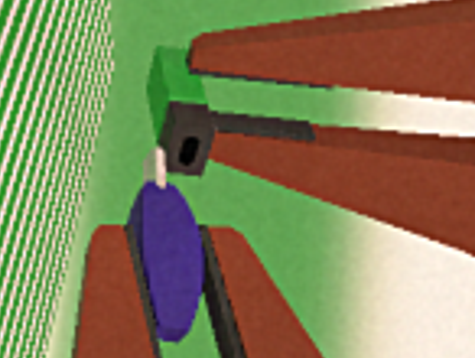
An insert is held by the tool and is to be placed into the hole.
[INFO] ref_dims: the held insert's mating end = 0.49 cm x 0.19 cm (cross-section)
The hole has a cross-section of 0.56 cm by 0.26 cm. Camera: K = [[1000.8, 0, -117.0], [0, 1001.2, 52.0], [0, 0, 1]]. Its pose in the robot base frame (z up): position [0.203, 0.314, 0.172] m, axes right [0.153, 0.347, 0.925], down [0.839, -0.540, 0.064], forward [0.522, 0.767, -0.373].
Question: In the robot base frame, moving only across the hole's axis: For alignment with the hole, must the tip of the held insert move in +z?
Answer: yes
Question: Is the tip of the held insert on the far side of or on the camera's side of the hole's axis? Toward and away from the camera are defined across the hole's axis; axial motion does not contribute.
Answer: camera's side
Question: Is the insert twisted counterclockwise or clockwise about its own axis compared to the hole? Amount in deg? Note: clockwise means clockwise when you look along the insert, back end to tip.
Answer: Can't tell exactly from this view: probably between 29° clockwise and 1° counterclockwise. I'd look again from closer, or from another side.
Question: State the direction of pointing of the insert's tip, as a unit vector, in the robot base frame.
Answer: [-0.30, 0.93, -0.20]
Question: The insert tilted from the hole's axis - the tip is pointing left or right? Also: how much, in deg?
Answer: 5° right
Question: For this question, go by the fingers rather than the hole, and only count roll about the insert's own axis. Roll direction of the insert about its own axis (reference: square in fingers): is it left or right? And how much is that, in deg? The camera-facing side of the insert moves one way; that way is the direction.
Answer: Unclear from this view: somewhere between 2° right and 32° right. A closer look or another angle would help.
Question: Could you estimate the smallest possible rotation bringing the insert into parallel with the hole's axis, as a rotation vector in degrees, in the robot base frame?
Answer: [-2, -5, -18]
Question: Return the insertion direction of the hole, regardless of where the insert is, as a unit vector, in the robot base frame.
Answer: [0.02, 0.97, -0.25]
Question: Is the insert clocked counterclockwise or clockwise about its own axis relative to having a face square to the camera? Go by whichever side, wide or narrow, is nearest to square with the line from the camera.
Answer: clockwise
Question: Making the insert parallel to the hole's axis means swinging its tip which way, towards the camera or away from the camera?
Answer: away
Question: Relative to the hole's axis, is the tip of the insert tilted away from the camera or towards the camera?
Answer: towards
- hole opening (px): (188, 151)
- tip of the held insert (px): (152, 156)
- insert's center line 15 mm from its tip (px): (161, 252)
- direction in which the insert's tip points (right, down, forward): [0.09, -0.77, 0.63]
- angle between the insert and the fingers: 8°
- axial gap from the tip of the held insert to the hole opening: 11.4 mm
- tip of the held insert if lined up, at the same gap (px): (200, 199)
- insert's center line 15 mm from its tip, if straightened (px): (166, 228)
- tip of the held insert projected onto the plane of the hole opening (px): (143, 110)
